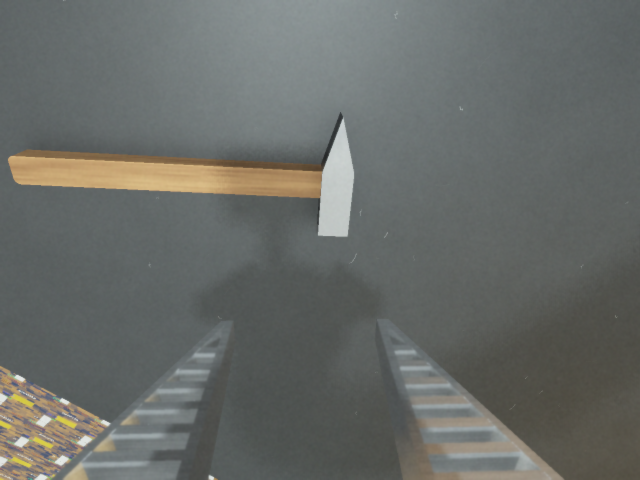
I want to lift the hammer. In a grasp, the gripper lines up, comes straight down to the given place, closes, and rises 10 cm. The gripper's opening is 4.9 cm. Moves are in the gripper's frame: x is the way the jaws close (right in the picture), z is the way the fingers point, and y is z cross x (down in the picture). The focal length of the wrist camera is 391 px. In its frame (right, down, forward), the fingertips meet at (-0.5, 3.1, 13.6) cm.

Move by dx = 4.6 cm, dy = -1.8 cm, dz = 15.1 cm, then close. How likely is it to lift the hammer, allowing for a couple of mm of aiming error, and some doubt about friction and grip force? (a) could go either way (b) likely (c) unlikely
c

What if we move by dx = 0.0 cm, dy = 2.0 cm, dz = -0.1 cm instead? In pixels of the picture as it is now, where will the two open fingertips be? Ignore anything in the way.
(238, 376) and (371, 373)

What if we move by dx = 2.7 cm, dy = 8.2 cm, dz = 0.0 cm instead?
(311, 472) and (420, 469)

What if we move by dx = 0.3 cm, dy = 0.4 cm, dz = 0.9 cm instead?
(246, 323) and (378, 322)

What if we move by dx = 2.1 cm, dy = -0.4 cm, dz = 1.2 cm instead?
(296, 299) and (427, 298)

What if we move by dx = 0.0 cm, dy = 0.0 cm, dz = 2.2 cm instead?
(243, 294) and (366, 292)

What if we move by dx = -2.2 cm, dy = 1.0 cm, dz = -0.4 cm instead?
(171, 362) and (313, 360)

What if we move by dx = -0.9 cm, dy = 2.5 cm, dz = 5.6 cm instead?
(238, 295) and (336, 294)
